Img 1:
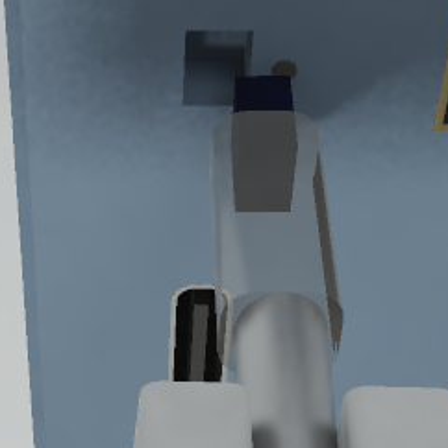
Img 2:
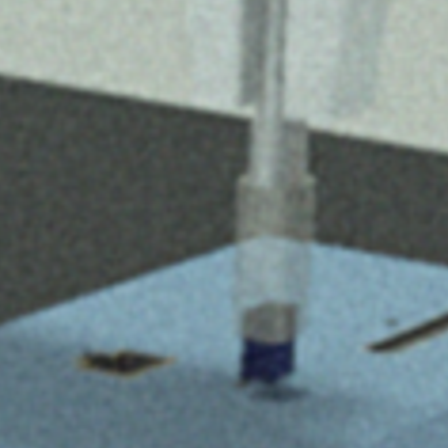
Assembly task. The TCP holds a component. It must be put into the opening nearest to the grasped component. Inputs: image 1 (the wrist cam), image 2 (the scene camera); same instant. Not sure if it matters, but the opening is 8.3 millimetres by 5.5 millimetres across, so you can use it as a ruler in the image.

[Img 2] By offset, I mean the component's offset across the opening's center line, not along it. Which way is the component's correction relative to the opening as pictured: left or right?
Right

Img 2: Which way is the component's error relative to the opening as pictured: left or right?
Left

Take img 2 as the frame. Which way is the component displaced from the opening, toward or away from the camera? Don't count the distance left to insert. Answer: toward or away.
away
